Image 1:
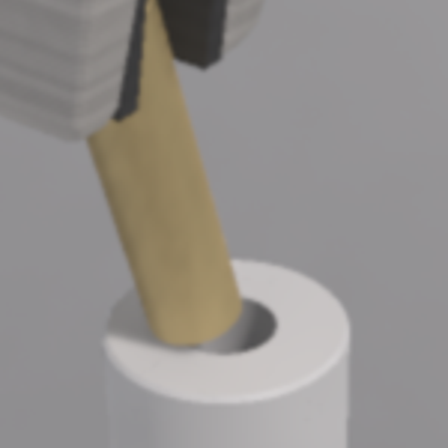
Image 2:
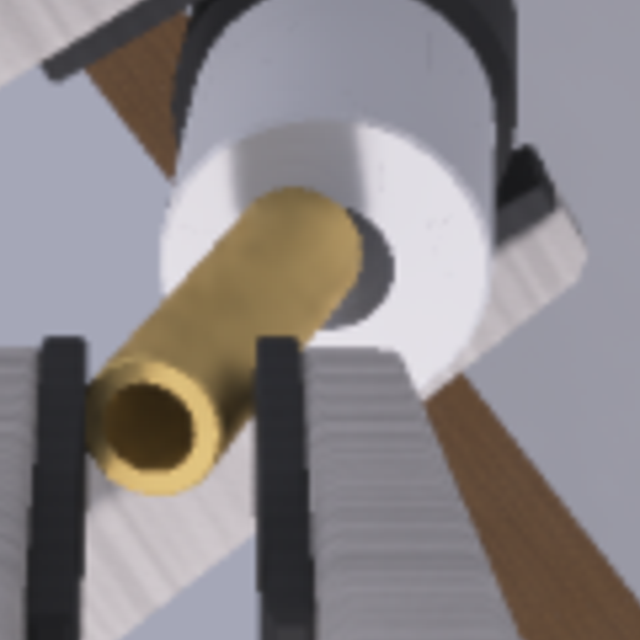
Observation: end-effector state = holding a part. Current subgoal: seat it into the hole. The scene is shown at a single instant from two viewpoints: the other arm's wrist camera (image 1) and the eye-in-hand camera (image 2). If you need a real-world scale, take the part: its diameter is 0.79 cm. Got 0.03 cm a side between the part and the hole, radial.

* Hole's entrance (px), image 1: (225, 324)
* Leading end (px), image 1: (195, 312)
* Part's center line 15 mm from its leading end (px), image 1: (149, 166)
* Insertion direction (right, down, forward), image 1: [0.00, 0.79, 0.61]
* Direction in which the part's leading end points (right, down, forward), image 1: [0.19, 0.69, 0.70]
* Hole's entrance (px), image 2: (325, 267)
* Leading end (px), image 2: (298, 249)
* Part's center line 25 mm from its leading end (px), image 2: (175, 397)
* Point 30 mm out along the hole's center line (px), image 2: (294, 516)
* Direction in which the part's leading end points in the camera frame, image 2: [0.26, -0.32, 0.91]
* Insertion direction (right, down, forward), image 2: [0.05, -0.44, 0.90]
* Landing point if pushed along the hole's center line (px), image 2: (299, 238)
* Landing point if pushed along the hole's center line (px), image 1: (195, 327)

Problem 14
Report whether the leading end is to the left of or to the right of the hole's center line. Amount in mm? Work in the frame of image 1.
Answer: Left, 2.5 mm

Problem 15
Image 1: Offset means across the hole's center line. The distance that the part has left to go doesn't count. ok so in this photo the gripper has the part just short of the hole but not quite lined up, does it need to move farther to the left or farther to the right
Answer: farther to the right

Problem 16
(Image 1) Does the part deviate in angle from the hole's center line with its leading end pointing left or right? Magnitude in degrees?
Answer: Right, 11°

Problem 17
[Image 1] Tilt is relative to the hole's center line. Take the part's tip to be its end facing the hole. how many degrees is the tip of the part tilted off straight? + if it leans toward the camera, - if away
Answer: -7°

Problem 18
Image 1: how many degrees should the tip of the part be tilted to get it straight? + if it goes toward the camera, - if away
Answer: +7°

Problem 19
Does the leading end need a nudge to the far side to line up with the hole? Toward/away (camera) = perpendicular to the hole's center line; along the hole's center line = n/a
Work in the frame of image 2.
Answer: Yes

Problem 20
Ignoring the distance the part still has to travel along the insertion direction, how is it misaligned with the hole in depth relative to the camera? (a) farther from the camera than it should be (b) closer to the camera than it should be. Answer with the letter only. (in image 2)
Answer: b
